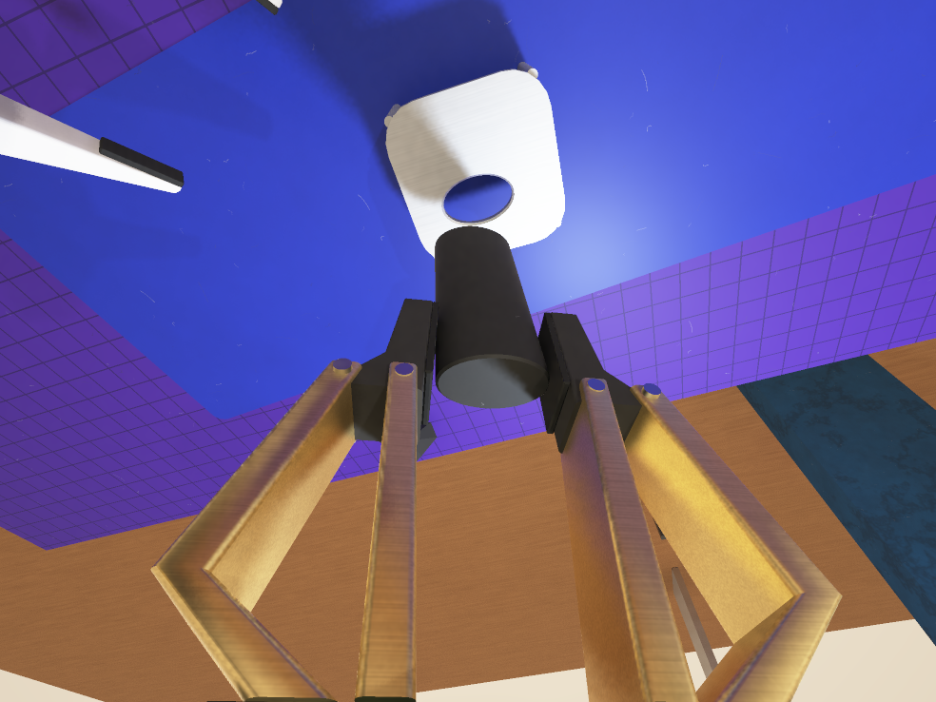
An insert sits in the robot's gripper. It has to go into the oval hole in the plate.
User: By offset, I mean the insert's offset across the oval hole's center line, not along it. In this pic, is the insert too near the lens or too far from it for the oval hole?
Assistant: Too far
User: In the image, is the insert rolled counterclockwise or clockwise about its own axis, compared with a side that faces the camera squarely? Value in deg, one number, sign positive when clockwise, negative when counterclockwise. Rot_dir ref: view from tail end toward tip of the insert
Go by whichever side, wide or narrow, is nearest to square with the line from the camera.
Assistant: 15
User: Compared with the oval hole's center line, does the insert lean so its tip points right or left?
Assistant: left
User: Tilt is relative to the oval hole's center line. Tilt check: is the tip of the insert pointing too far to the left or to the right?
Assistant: left
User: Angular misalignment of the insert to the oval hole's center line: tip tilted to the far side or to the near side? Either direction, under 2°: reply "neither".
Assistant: neither
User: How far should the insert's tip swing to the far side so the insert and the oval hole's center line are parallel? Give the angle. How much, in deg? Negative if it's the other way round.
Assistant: 1
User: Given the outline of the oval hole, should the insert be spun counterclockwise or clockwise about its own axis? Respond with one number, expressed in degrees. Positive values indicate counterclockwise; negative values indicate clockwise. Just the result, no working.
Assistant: 23
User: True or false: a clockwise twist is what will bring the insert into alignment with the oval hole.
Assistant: False
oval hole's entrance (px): [477, 200]
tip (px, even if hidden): [472, 248]
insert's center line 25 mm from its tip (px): [476, 275]
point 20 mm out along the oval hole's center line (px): [479, 215]
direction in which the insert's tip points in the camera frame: [-0.07, -0.63, 0.78]
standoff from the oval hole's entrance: 34 mm
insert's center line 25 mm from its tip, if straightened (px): [474, 274]
